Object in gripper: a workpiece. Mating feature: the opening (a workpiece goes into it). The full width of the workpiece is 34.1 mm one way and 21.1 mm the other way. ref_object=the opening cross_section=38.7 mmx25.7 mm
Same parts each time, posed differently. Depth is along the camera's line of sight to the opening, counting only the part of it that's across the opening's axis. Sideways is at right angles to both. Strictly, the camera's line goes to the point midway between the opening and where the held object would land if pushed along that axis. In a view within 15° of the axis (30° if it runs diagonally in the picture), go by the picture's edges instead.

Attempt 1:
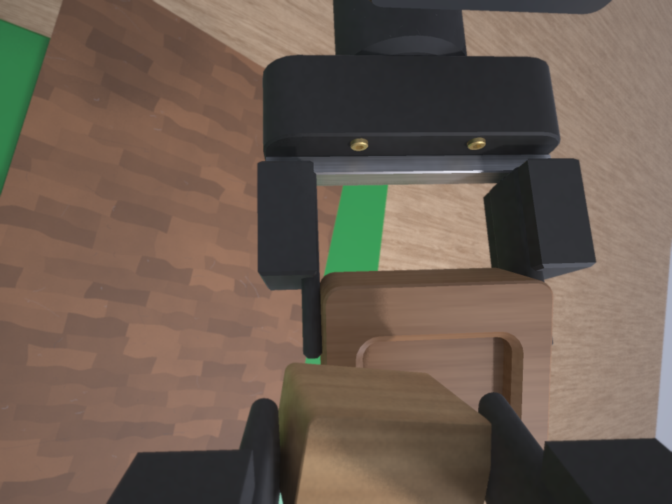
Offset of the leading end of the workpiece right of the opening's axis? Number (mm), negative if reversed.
-20.3
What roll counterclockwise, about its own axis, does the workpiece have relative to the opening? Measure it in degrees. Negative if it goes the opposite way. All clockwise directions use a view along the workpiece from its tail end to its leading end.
-10.7
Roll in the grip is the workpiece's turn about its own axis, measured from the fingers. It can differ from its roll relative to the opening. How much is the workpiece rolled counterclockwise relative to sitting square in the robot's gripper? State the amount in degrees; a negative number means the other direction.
-10.7
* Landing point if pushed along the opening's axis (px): [348, 391]
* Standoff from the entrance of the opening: 12.0 mm

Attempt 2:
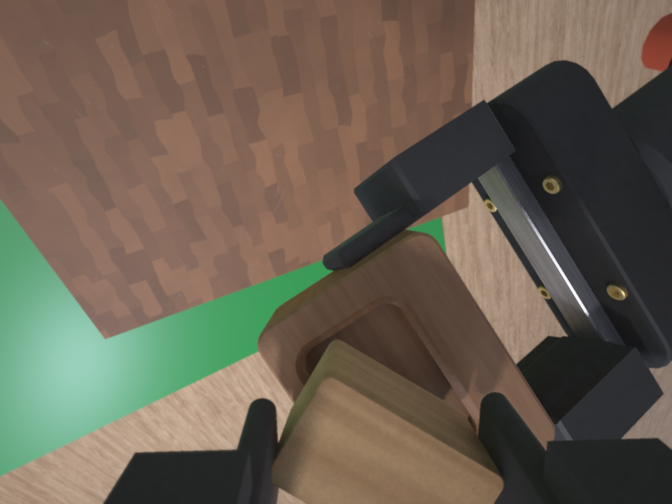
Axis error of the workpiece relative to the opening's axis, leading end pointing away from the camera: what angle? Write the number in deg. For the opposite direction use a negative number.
2.7
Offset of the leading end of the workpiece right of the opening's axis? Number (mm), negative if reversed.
-4.2
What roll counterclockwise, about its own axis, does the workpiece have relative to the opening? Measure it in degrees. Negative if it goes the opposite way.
26.6
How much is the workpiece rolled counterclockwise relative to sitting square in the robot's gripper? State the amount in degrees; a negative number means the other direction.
-31.2
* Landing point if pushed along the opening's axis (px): [376, 412]
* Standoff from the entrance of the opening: 1.8 mm

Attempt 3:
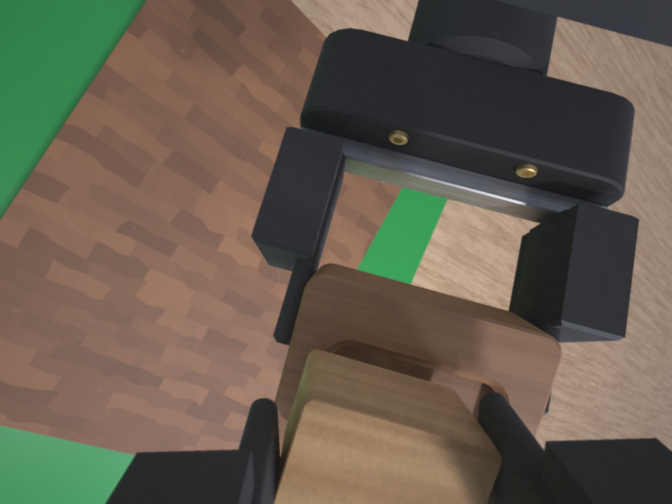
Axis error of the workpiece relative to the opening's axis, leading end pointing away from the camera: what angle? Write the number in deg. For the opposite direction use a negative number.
-2.0
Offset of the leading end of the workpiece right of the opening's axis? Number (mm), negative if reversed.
-6.8
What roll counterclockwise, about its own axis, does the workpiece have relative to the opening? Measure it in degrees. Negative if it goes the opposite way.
-2.1
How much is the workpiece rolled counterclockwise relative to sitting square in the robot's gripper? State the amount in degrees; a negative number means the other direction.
-18.0
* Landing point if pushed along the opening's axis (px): [370, 409]
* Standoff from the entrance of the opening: 1.5 mm

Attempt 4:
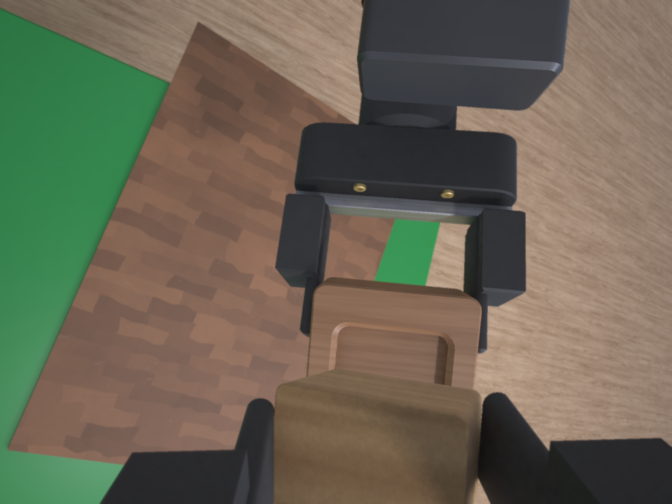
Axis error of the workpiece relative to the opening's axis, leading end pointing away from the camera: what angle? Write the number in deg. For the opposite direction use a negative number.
11.7
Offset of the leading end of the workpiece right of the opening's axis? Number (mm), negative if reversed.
0.5
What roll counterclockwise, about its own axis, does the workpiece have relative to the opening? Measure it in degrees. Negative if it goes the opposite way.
2.4
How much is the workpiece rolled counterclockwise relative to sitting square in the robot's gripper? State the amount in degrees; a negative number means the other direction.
-6.5
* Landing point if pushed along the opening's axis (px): [390, 356]
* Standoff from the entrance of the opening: 56.1 mm

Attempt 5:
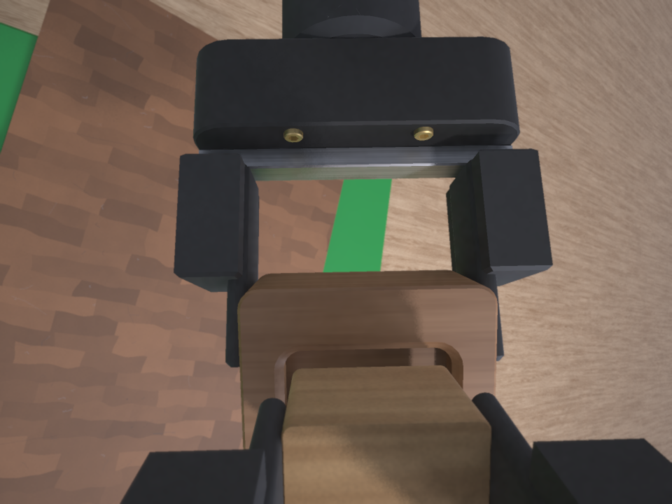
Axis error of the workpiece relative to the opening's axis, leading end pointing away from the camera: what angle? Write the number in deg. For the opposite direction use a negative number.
0.0
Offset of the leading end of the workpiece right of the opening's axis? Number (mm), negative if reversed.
0.0
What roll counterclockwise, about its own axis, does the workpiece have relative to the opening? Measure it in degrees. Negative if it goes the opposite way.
0.0
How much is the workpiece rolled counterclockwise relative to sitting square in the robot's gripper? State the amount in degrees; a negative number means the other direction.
0.0
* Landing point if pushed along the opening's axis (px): [369, 406]
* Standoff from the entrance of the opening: 2.9 mm

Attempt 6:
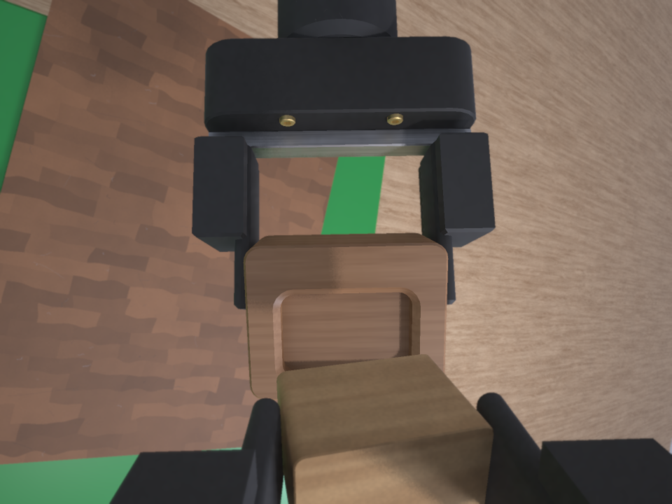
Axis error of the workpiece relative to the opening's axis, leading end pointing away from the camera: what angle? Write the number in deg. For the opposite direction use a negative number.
-8.6
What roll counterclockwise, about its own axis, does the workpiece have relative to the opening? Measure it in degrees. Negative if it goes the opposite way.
0.0
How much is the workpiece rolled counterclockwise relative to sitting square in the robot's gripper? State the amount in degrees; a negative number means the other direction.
-0.7
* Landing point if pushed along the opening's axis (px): [347, 348]
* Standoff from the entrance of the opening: 32.1 mm
